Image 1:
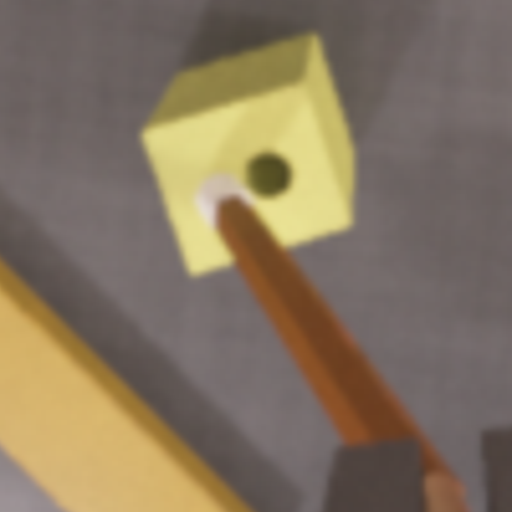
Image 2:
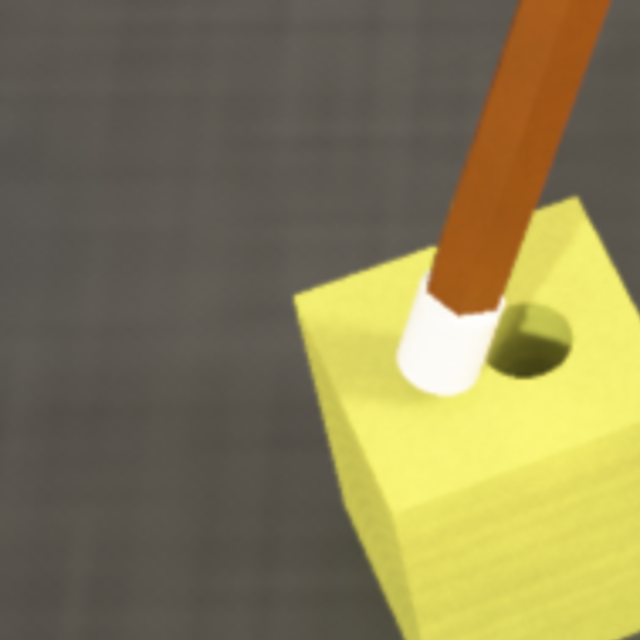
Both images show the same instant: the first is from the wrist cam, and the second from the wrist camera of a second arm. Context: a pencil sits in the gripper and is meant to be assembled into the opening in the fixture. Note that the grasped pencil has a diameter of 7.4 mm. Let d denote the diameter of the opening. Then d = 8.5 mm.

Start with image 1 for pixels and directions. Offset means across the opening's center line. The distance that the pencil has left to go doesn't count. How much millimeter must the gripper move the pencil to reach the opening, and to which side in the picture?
7.0 mm to the right

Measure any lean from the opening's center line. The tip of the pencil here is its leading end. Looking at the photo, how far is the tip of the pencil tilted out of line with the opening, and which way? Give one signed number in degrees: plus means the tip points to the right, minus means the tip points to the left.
-17°

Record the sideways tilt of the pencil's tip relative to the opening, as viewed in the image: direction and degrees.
Left, 17°

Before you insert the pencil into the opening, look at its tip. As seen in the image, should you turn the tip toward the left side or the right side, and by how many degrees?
The right side, 17 degrees

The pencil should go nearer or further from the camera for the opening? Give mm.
Nearer, 4.9 mm.

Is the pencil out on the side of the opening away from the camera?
Yes

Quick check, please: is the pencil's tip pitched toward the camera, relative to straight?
No

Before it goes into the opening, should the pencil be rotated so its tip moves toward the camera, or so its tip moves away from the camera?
It should be rotated so its tip moves toward the camera.
